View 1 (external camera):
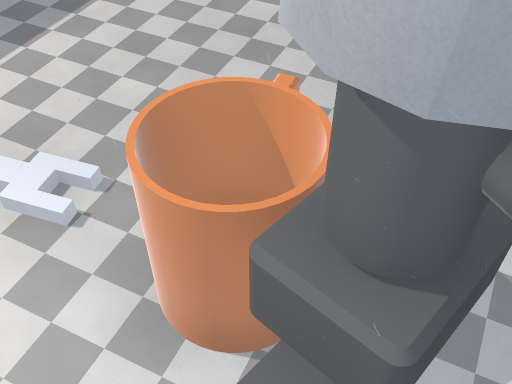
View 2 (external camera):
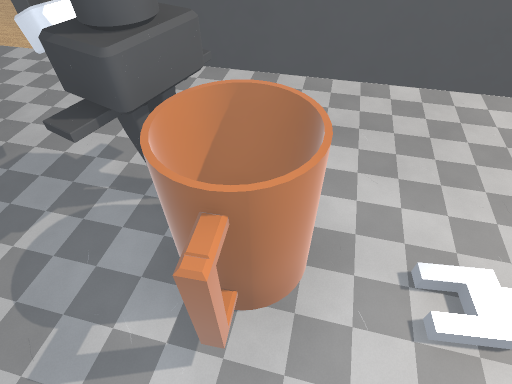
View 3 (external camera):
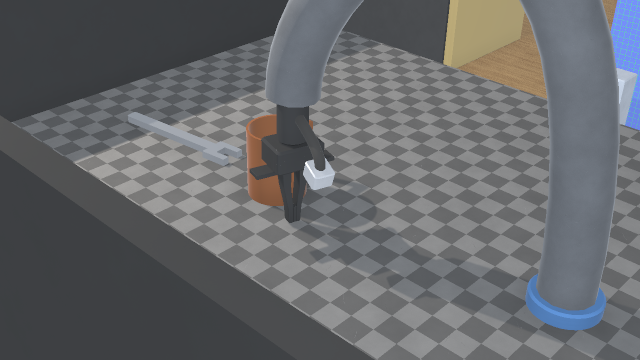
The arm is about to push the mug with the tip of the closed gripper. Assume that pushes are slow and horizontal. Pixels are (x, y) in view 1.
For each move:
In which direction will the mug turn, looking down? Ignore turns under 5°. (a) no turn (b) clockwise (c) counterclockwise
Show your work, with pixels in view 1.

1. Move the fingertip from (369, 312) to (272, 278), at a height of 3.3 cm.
Center of mass: (239, 220)
Looking along the push, its line passes 1.9 cm left of the center of mass.
Pushing on the left turns it clockwise.
Answer: b
